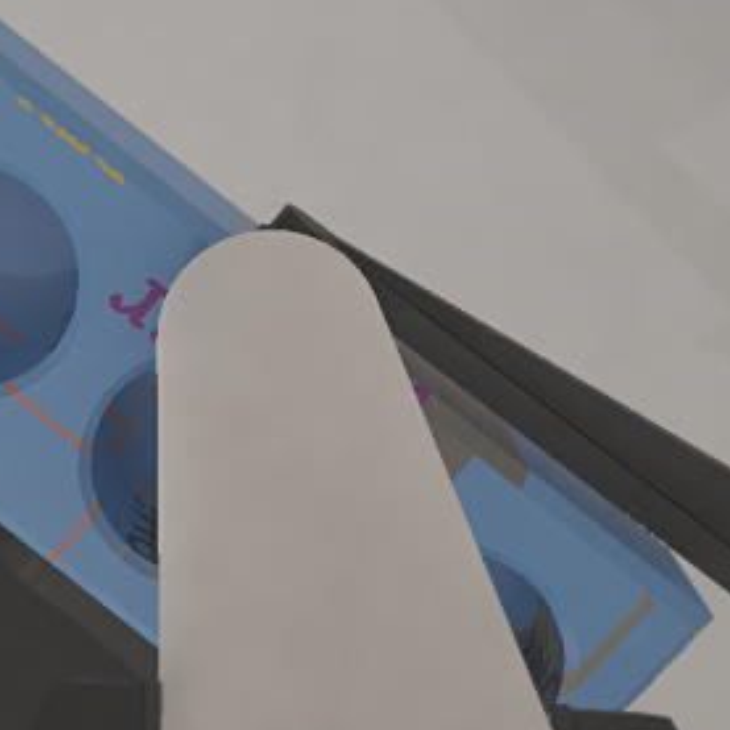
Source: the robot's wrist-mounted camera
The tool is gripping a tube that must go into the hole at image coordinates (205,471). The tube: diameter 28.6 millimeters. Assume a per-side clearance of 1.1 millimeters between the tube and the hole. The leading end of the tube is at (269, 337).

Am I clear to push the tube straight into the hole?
No. Tilt the tube's rear end 3° left and 5° to the near side, pivoting on its tip. Shift the tube 8.6 mm left and 19.6 mm to the far side. Then slide it straight in.
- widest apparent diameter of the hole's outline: 234 px
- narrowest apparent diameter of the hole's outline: 220 px
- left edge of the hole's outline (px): (89, 470)
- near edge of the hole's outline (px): (202, 359)
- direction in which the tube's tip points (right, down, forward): [0.07, -0.22, 0.97]
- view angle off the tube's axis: 21°
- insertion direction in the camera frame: [0.11, -0.14, 0.98]
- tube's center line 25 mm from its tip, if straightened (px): (275, 399)
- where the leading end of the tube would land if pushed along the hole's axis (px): (268, 328)
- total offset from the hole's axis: 21.4 mm
